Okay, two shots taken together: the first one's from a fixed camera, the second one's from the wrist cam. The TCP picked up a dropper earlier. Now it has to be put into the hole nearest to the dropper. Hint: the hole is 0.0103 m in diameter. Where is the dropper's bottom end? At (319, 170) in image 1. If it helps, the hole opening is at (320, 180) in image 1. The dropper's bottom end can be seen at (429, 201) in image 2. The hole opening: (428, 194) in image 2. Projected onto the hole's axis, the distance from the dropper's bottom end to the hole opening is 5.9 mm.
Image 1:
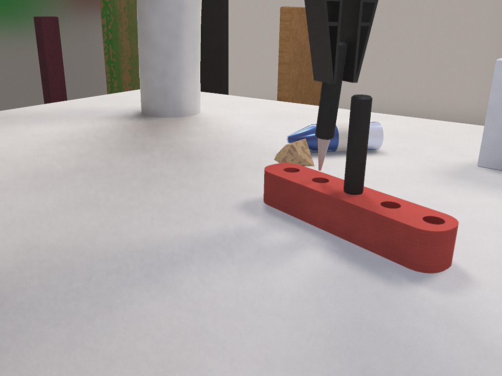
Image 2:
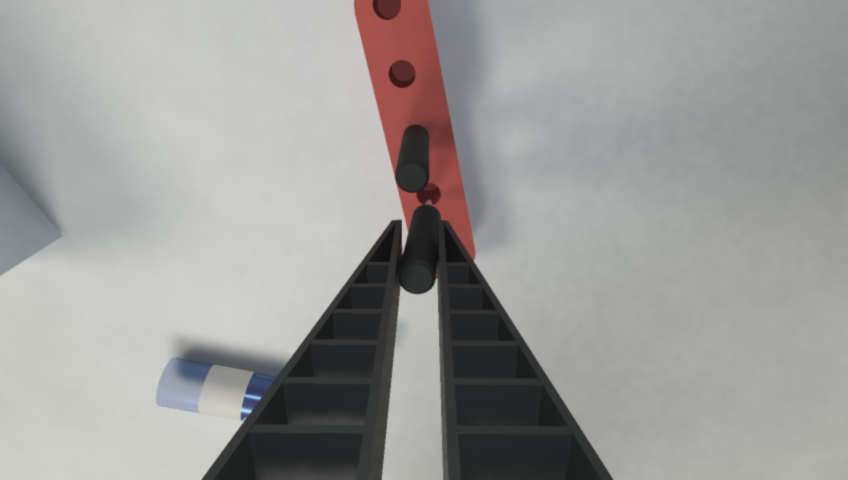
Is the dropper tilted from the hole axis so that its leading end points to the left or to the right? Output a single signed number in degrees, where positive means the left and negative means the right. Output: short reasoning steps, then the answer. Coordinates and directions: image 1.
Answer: Leading end at (319, 170)
30 mm back along its center line: (326, 119)
If it were straight, that would be at (323, 119)
The difference has a component of 3.7 px to the right
At about 1.8 px/mm, that's 3.7 / 1.8 = 2.1 mm
Its rear end leans asin(2.1 / 30) = 4° that way, so its leading end points to the left
=> 4
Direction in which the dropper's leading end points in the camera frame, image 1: [-0.08, 0.93, 0.35]
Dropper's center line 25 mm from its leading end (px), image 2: (425, 222)
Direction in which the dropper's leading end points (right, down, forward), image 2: [0.05, -0.37, 0.93]
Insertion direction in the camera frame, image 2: [0.00, -0.41, 0.91]
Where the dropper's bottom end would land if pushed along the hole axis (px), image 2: (429, 196)
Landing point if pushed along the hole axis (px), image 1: (319, 179)
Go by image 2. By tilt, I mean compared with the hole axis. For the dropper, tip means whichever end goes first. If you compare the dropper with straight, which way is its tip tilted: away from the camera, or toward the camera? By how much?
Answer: Away from the camera, 3 degrees
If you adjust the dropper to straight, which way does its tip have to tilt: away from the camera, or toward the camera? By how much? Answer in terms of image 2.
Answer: Toward the camera, 3 degrees
